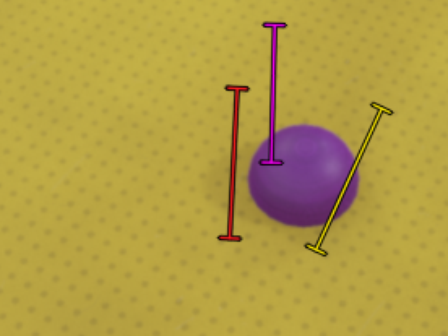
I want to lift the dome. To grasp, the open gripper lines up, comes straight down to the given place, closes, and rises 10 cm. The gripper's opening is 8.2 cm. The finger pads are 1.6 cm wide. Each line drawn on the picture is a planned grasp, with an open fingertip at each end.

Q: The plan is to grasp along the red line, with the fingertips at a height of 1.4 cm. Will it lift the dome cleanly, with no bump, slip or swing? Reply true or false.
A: false
